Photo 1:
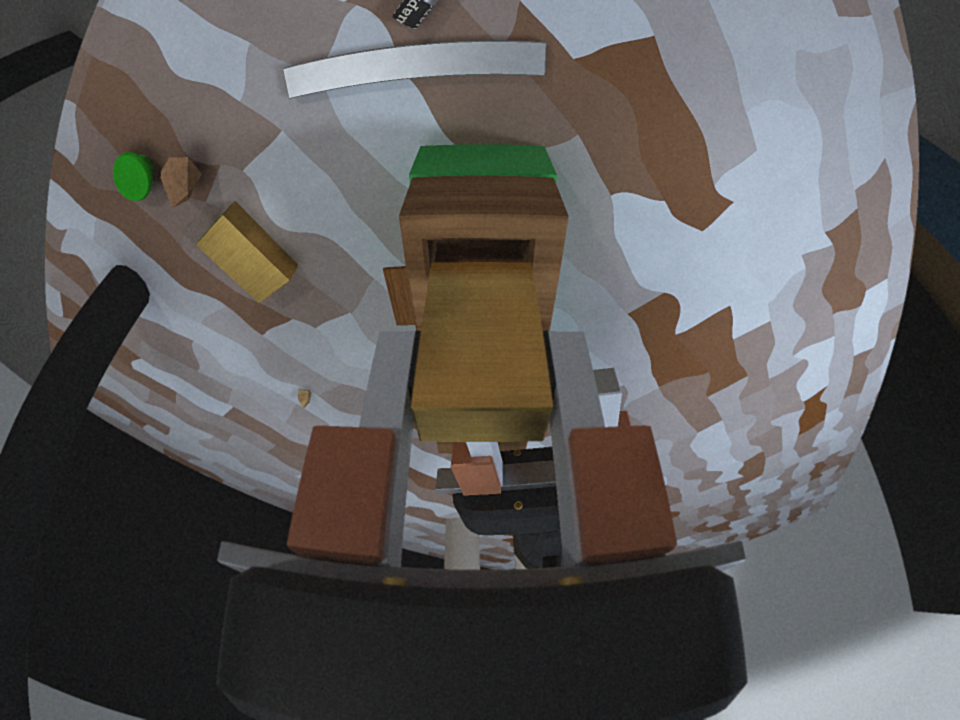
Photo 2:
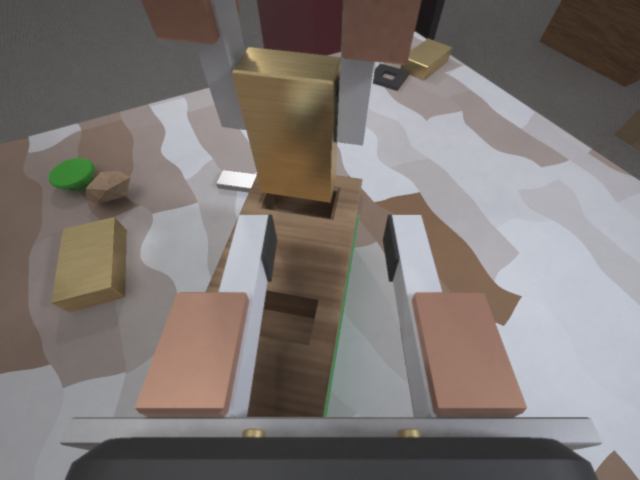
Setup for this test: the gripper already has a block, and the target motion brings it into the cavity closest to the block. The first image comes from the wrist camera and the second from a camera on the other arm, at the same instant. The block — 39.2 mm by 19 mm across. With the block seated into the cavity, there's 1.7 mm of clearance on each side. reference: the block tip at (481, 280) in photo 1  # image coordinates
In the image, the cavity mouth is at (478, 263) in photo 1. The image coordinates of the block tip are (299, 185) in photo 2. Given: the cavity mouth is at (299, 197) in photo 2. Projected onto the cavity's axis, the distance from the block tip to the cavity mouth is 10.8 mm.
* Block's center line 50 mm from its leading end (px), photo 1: (481, 377)
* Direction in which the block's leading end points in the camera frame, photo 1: [0.00, -0.76, 0.64]
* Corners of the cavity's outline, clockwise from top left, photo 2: (270, 179), (337, 188), (330, 217), (260, 206)
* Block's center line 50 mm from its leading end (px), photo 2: (292, 106)
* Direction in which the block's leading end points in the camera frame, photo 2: [-0.01, 0.55, 0.84]
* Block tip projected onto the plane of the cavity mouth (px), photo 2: (300, 198)
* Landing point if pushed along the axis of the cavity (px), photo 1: (481, 264)
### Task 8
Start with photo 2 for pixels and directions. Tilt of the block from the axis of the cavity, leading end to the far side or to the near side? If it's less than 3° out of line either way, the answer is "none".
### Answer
none
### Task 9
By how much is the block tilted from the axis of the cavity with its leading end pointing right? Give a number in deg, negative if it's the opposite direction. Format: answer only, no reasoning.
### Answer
0.1
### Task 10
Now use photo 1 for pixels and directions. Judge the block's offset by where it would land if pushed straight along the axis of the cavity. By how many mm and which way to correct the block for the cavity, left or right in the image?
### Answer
1.1 mm left
